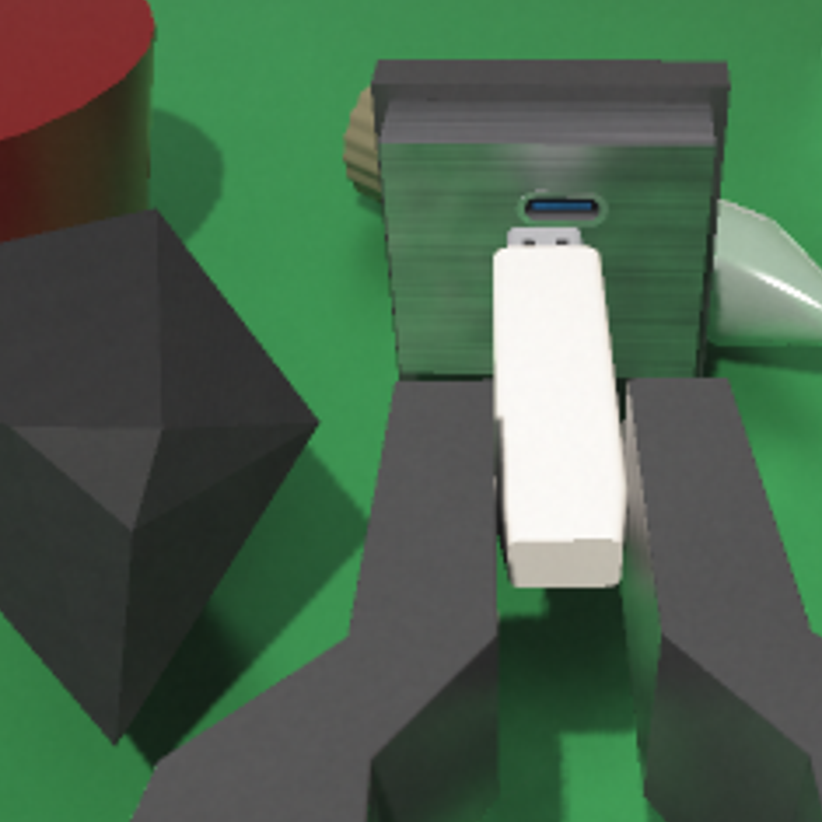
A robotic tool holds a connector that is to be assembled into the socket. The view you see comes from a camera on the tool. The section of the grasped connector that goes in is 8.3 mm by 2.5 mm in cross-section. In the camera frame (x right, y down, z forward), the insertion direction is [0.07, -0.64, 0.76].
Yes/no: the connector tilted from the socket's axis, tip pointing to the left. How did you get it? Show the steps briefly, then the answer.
Tip at (543, 235)
30 mm back along its center line: (555, 416)
If it were straight, that would be at (531, 414)
The difference has a component of 24.3 px to the right
At about 10.62 px/mm, that's 24.3 / 10.62 = 2.3 mm
Its rear end leans asin(2.3 / 30) = 4° that way, so its tip points to the left
So: Yes
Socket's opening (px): (562, 209)
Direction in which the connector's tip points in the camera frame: [0.00, -0.65, 0.76]
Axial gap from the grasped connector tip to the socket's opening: 6.2 mm
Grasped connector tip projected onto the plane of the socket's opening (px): (545, 204)
